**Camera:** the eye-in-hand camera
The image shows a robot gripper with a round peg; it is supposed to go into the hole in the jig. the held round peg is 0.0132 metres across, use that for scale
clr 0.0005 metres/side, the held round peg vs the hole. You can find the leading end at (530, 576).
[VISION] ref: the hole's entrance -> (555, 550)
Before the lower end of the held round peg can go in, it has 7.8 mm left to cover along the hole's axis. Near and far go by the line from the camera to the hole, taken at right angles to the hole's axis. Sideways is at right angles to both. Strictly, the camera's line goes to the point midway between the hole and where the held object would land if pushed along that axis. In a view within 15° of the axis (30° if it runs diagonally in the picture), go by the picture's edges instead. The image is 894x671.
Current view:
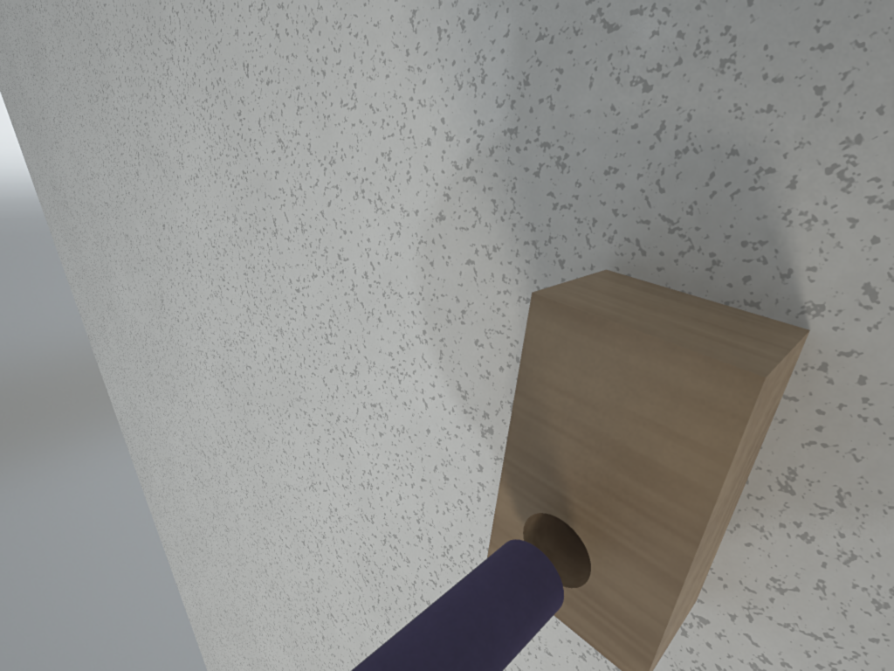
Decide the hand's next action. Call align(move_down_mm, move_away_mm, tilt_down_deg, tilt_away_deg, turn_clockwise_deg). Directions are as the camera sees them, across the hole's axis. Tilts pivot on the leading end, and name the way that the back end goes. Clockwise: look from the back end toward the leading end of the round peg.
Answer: align(-0.3, -0.3, 0, 0, 0)
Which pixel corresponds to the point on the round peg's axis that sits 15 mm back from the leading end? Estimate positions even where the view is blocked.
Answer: (472, 631)
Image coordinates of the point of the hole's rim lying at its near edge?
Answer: (575, 531)
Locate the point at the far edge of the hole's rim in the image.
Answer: (537, 567)
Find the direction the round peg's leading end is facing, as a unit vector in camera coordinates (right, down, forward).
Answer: [0.70, -0.24, 0.67]
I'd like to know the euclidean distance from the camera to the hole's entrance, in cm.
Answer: 10.2 cm
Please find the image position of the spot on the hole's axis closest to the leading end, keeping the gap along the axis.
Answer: (530, 574)
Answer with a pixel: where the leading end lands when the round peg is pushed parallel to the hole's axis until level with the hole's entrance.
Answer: (555, 552)
